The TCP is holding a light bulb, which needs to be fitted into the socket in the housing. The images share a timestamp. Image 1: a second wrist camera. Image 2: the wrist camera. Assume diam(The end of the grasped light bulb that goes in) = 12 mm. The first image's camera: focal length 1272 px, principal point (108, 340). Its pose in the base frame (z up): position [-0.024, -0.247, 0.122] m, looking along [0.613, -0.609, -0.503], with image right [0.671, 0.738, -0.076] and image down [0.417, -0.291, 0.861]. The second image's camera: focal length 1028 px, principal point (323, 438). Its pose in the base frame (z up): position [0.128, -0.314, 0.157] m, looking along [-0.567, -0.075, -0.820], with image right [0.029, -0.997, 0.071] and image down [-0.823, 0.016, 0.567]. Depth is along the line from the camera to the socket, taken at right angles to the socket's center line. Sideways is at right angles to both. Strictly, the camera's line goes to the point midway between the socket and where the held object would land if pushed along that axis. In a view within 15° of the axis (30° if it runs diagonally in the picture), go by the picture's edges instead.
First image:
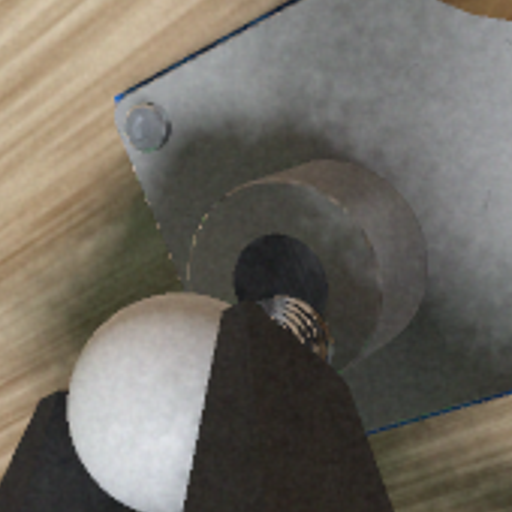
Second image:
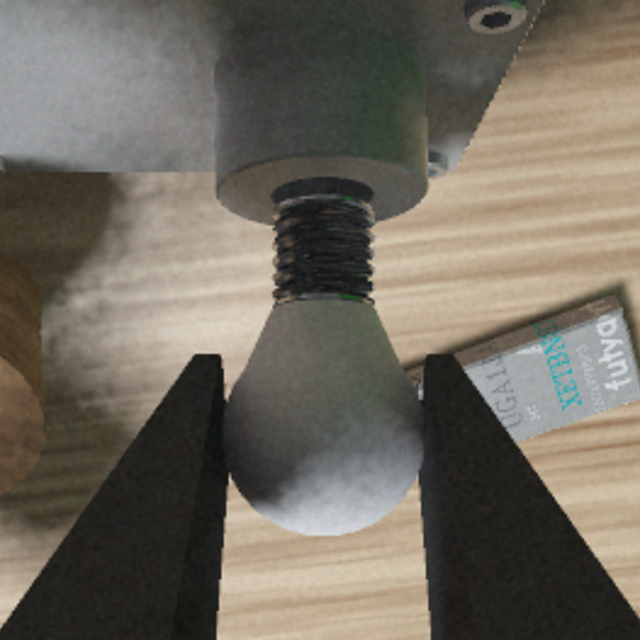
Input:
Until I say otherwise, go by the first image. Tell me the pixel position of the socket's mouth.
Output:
(279, 285)
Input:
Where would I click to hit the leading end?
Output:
(288, 343)
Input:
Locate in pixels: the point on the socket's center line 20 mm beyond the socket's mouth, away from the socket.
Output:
(196, 326)
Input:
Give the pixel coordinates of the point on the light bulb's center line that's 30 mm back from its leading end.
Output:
(159, 417)
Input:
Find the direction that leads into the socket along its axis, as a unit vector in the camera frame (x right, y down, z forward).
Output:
[0.55, -0.26, 0.79]
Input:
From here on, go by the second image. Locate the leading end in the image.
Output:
(323, 209)
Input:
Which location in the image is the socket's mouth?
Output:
(322, 196)
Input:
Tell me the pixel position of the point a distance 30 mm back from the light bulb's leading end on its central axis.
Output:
(323, 470)
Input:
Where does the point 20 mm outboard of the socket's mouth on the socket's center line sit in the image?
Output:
(326, 357)
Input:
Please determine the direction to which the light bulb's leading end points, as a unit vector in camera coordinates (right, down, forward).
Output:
[0.00, -0.99, 0.11]
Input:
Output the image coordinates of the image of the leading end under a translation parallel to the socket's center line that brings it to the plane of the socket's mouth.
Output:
(322, 176)
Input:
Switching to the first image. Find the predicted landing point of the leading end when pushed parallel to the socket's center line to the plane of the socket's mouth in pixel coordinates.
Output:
(303, 334)
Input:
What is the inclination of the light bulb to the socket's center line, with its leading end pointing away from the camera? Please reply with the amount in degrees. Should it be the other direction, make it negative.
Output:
+1
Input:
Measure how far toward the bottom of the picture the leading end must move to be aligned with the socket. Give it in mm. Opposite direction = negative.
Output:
-6.6
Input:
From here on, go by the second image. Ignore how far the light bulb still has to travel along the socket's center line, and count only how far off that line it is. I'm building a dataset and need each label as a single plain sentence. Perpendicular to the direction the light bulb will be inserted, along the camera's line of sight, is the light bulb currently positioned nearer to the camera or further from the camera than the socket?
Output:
It is positioned nearer to the camera.
